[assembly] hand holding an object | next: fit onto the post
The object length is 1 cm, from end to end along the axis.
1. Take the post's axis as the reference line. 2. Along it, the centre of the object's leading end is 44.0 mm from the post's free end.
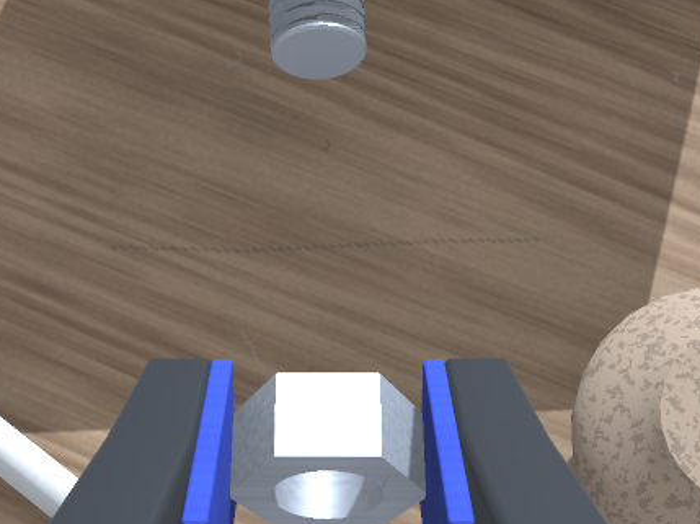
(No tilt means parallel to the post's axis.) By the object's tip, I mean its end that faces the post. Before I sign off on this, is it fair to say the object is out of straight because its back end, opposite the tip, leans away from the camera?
No
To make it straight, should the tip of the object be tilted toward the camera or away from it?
The tip should be tilted 11.2° toward the camera.
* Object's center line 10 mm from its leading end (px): (327, 494)
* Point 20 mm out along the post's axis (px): (326, 204)
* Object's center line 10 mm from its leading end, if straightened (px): (332, 499)
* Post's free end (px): (319, 54)
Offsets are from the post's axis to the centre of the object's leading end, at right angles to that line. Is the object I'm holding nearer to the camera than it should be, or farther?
It's farther than it should be.
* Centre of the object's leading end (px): (327, 413)
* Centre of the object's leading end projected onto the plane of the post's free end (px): (311, 75)
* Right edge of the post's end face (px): (366, 52)
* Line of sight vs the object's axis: 61.6°
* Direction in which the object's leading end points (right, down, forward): [0.00, -0.87, 0.49]
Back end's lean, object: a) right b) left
b
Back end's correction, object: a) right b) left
a
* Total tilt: 11.5°
